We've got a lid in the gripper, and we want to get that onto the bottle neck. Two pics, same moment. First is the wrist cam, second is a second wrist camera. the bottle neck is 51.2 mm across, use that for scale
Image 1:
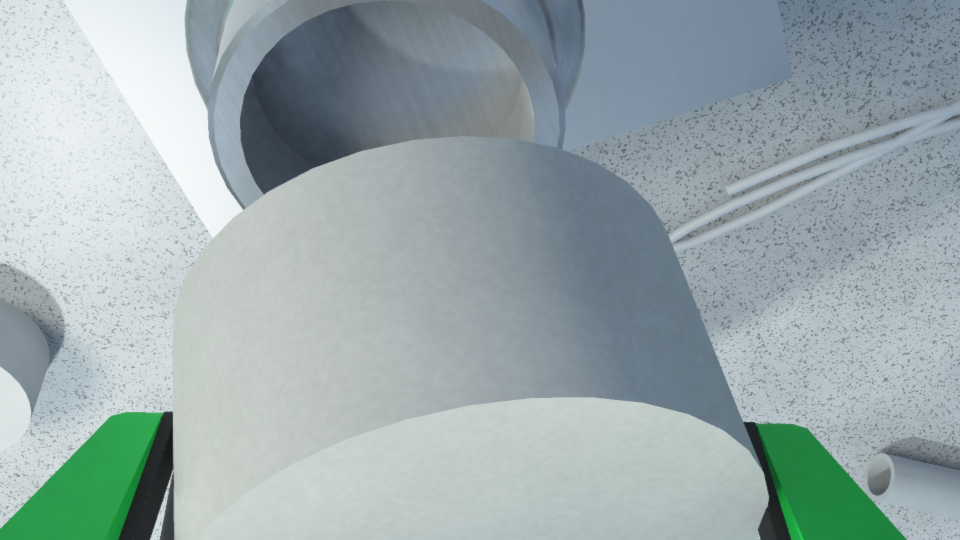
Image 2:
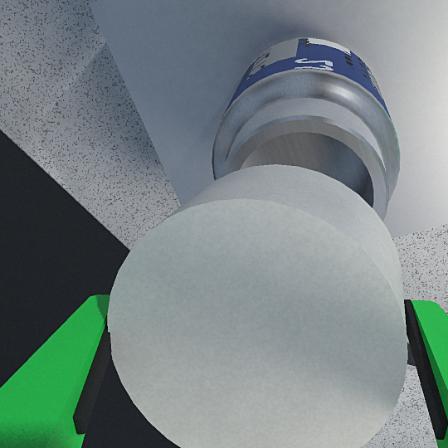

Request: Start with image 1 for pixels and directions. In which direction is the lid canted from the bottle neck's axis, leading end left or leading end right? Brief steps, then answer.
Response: Leading end at (430, 324)
20 mm back along its center line: (461, 475)
If it were straight, that would be at (437, 456)
The difference has a component of 23.6 px right
At about 9.95 px/mm, that's 23.6 / 9.95 = 2.4 mm
Its rear end leans asin(2.4 / 20) = 7° that way, so its leading end points left
Answer: Left
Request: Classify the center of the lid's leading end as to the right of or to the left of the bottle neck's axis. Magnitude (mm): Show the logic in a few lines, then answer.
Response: Leading end at (430, 324), bottle neck at (388, 136)
Gap along the axis ≈ 43.4 mm
Pushed straight on, it lands at (420, 124)
Its miss has a component of 32.3 px right
Scale that way ≈ 7.02 px/mm
Offset = 32.3 / 7.02 = 4.6 mm
Answer: 4.6 mm right
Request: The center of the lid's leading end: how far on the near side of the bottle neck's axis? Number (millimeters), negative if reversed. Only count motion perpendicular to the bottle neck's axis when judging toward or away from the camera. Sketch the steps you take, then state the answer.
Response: Image 1: leading end at (430, 324), bottle neck at (388, 136)
Image 2: leading end at (279, 282), bottle neck at (303, 199)
Let g be the gap along the axis, d the offset away from image 1's camera, and s the offset to the right in image 1
s ≈ 4.6 mm
In image 1 it looks 21.0 mm out along the axis: 0.53 g + 0.85 d - 0.02 s = 21.0
In image 2 it looks 19.9 mm out along the axis: 0.42 g - 0.91 d + 0.01 s = 19.9
Solving: g = 43.0 mm, d = -2.0 mm
Answer: 2.0
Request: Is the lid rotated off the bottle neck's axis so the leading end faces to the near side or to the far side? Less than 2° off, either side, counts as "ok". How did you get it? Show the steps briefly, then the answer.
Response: If it were straight, the lid would be seen about 41° from end-on
It's seen about 51° from end-on
Its rear end leans 51 - 41 = 10° to the far side, so its leading end points to the near side
Answer: Near side
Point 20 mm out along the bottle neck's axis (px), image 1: (389, 218)
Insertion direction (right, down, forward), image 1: [-0.07, -0.62, 0.78]
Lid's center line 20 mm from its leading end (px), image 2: (262, 320)
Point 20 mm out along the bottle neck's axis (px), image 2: (301, 229)
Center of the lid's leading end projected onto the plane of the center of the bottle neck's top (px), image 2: (287, 204)
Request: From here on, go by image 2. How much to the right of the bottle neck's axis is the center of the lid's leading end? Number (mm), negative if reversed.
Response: -4.5
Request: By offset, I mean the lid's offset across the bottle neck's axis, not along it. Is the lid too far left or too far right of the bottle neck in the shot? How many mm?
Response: Left, 4.5 mm
